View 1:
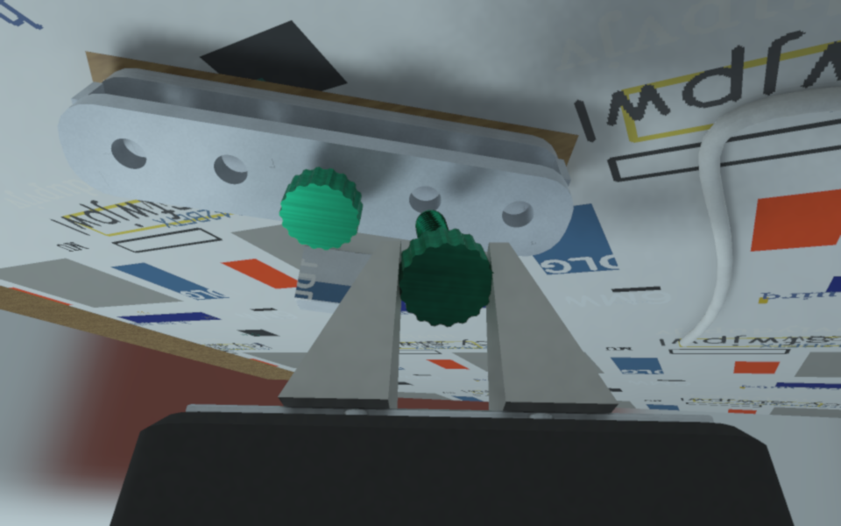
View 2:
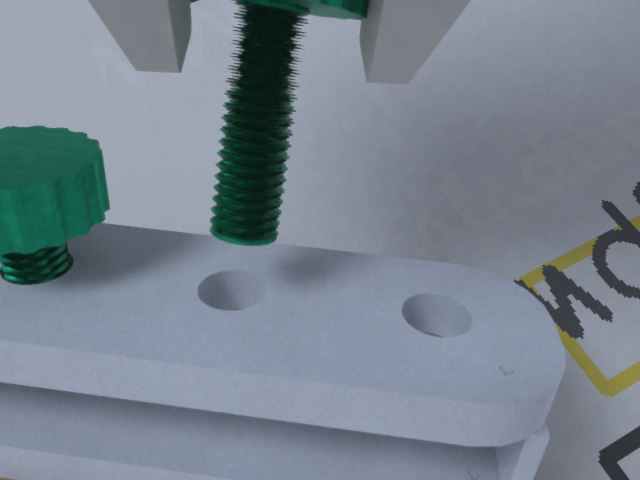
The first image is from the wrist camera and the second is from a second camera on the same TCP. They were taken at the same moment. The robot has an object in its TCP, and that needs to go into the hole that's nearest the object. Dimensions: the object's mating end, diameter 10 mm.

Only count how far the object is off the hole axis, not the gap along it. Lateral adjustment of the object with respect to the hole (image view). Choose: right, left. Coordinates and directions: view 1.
Left

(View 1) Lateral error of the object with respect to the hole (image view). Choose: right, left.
Right

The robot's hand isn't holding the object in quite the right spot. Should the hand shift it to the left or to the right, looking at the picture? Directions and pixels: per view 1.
It should shift it to the left.

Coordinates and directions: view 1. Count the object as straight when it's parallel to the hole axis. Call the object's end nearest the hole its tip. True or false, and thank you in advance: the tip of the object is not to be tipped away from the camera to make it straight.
True

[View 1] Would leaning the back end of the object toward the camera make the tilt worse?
Yes

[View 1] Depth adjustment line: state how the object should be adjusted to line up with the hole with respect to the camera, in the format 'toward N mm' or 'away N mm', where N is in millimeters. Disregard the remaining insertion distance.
toward 1.7 mm

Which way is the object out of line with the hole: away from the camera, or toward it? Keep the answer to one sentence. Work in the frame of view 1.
It is out of line away from the camera.

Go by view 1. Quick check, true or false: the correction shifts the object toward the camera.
True

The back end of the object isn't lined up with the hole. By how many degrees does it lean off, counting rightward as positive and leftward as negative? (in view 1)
+6°
